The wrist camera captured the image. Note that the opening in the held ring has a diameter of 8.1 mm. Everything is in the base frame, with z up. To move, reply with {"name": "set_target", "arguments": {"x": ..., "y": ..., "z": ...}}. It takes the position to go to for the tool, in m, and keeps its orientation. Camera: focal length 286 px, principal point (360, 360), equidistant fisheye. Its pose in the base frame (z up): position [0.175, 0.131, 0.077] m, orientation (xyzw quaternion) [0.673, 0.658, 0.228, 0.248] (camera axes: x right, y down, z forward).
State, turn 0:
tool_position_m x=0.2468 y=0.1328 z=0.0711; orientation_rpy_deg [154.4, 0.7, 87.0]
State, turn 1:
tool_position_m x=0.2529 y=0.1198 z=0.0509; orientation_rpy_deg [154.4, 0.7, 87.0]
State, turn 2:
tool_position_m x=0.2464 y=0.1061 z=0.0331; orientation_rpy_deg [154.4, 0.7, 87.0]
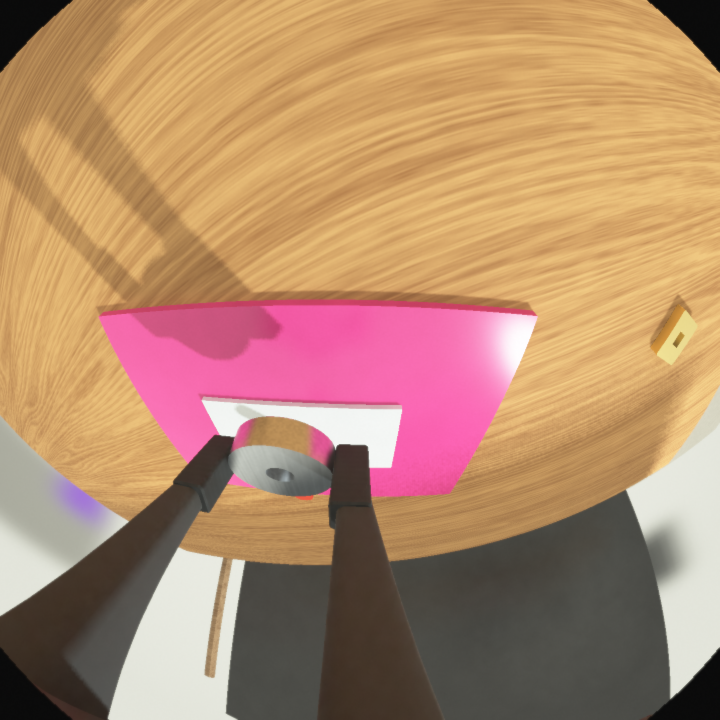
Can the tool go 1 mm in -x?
{"name": "set_target", "arguments": {"x": 0.2454, "y": 0.1061, "z": 0.0331}}
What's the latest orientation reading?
[154.4, 0.7, 87.0]
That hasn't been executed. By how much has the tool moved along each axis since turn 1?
x=-0.0065 y=-0.0137 z=-0.0178
